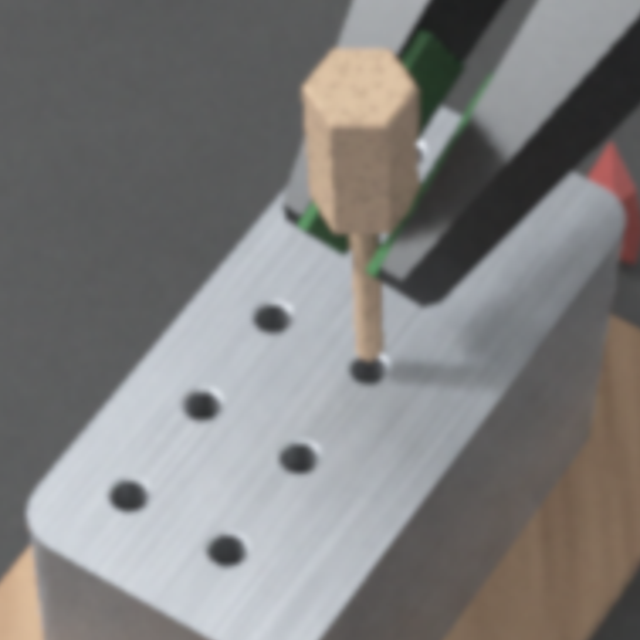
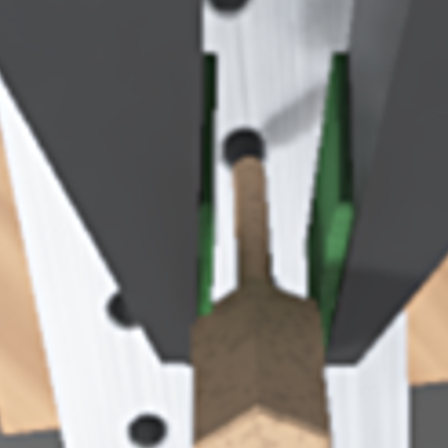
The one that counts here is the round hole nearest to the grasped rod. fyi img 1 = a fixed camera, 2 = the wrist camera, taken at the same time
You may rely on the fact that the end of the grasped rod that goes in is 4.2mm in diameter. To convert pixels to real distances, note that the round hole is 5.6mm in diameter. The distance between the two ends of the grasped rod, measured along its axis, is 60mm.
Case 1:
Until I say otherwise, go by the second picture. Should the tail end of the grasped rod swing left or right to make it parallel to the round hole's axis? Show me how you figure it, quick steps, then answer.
Tip at (249, 174)
50 mm back along its center line: (262, 415)
If it were straight, that would be at (277, 395)
The difference has a component of 17.7 px left
At about 10.23 px/mm, that's 17.7 / 10.23 = 1.7 mm
Its tail end leans asin(1.7 / 50) = 2° that way, so its tip points right
Final answer: right
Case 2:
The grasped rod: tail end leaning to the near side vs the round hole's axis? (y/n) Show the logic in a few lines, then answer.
Tip at (249, 174)
50 mm back along its center line: (262, 415)
If it were straight, that would be at (277, 395)
The difference has a component of 18.1 px to the far side
At about 8.81 px/mm, that's 18.1 / 8.81 = 2.1 mm
Its tail end leans asin(2.1 / 50) = 2° that way, so its tip points to the near side
Final answer: no
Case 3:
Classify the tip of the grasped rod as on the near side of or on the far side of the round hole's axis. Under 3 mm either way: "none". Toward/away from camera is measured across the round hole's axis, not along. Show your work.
The second picture: tip at (249, 174), round hole at (244, 151)
The first picture: tip at (369, 348), round hole at (368, 367)
Let g be the gap along the axis, d the offset away from the second picture's camera, and s the offset to the right in the second picture
s ≈ 0.2 mm
In the second picture it looks 2.7 mm out along the axis: 0.4 g + 0.92 d = 2.7
In the first picture it looks 2.9 mm out along the axis: 0.58 g - 0.72 d - 0.38 s = 2.9
Solving: g = 5.7 mm, d = 0.5 mm
Final answer: none
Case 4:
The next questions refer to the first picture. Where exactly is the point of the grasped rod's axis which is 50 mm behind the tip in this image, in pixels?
(362, 133)
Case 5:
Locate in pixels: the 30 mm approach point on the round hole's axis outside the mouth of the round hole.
(375, 243)
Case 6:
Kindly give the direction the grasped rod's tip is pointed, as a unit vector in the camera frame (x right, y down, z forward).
[0.04, 0.50, 0.87]
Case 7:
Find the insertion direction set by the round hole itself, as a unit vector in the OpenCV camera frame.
[-0.01, 0.51, 0.86]
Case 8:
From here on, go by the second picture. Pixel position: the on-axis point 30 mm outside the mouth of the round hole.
(258, 266)
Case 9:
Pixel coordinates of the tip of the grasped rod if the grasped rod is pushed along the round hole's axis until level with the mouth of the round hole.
(246, 154)
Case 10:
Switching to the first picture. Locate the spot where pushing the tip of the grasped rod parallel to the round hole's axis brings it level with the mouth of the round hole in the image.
(368, 370)
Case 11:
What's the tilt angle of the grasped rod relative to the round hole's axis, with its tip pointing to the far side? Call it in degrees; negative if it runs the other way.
1
